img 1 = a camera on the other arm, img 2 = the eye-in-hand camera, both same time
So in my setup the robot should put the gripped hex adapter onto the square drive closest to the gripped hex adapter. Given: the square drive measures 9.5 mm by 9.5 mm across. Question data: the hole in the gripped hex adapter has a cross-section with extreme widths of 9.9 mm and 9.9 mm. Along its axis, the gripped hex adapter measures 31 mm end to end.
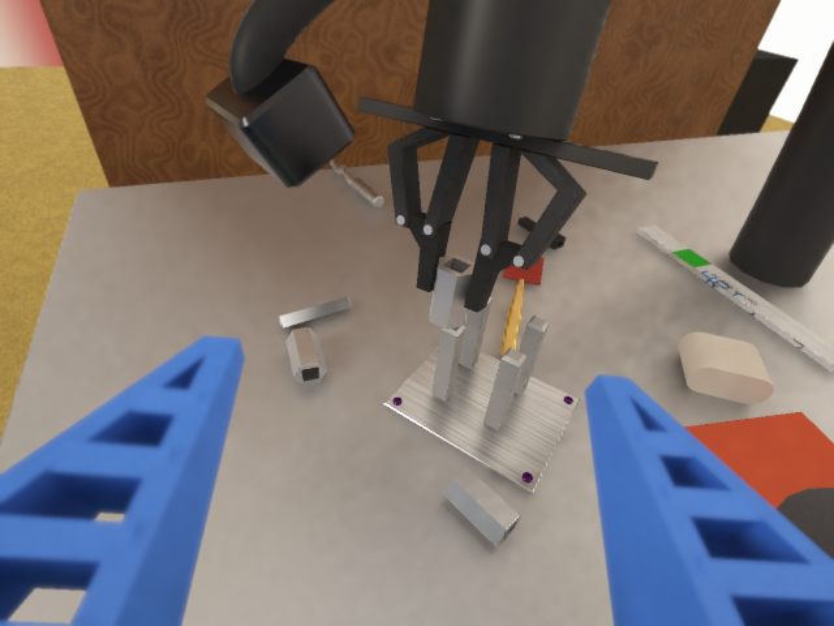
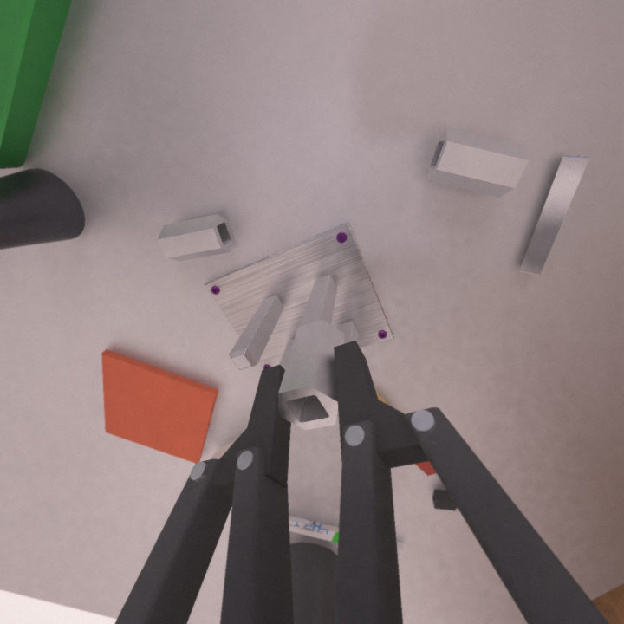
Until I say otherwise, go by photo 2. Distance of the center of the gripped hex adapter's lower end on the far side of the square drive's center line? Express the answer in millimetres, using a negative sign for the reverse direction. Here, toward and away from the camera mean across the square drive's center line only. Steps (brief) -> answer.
Photo 2: leading end at [320, 340], square drive at [311, 340]
Photo 1: leading end at [446, 317], square drive at [454, 325]
Let g be the gap along the axis, d the offset away from photo 2's camera, and s the offset to the right in photo 2
s ≈ 3.0 mm
In photo 2 it looks -0.9 mm out along the axis: 0.6 g + 0.8 d - 0.02 s = -0.9
In photo 1 it looks -4.7 mm across the axis (right is positive): 0.86 d - 0.51 s = -4.7
Solving: g = 3.5 mm, d = -3.7 mm
Answer: -3.7
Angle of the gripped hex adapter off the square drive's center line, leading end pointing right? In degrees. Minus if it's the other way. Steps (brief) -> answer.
Leading end at [320, 340]
30 mm back along its center line: [308, 405]
If it were straight, that would be at [306, 401]
The difference has a component of 2.1 px right
At about 3.5 px/mm, that's 2.1 / 3.5 = 0.6 mm
Its tail end leans asin(0.6 / 30) = 1° that way, so its leading end points left
Answer: -1
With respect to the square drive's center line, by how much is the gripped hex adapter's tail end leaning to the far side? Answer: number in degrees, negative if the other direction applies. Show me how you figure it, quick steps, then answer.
Leading end at [320, 340]
30 mm back along its center line: [308, 405]
If it were straight, that would be at [306, 401]
The difference has a component of 4.1 px to the far side
At about 2.44 px/mm, that's 4.1 / 2.44 = 1.7 mm
Its tail end leans asin(1.7 / 30) = 3° that way, so its leading end points to the near side
Answer: 3
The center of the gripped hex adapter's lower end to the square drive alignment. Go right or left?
Left
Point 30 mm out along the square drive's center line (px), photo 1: [462, 277]
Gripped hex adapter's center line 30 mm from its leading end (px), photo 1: [456, 267]
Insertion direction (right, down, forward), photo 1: [-0.07, 0.76, 0.65]
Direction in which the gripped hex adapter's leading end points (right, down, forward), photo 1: [-0.12, 0.78, 0.61]
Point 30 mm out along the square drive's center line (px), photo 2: [297, 398]
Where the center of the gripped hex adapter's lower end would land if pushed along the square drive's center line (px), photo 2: [321, 334]
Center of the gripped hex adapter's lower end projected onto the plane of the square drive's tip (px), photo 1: [445, 323]
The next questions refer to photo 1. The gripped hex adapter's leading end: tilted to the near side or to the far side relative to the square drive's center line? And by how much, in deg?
Near side, 3°
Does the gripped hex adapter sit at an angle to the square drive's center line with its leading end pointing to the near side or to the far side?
Near side
